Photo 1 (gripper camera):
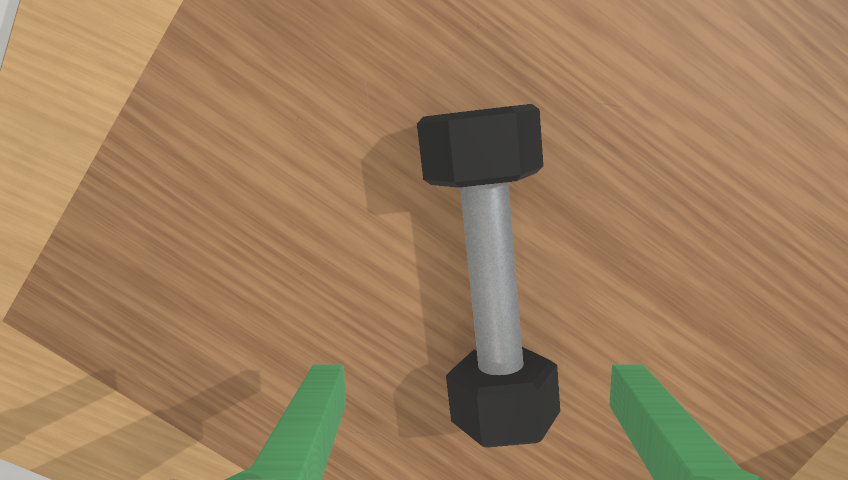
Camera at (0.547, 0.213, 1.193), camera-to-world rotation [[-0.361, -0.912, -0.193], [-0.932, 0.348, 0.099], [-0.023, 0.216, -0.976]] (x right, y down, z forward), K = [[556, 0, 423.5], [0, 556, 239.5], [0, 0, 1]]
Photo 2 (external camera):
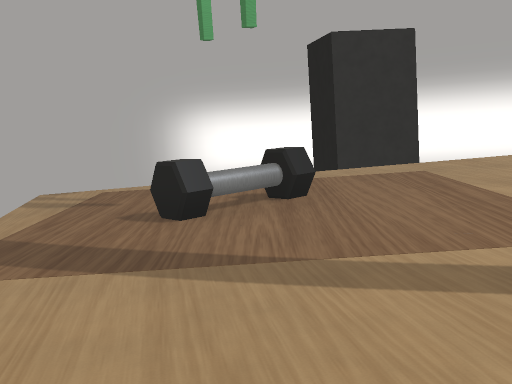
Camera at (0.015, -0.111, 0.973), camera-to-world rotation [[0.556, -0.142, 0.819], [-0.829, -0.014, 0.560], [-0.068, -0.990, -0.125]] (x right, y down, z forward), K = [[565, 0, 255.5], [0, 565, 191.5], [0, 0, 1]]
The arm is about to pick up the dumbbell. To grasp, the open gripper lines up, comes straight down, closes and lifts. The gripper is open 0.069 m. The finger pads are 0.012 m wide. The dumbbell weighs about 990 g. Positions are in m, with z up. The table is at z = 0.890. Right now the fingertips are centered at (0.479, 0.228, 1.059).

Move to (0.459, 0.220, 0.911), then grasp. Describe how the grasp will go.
It's held firmly, and lifts cleanly.

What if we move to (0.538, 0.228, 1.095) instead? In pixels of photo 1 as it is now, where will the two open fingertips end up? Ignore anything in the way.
(186, 199) and (574, 196)

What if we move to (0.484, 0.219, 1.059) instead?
(369, 359) and (638, 359)
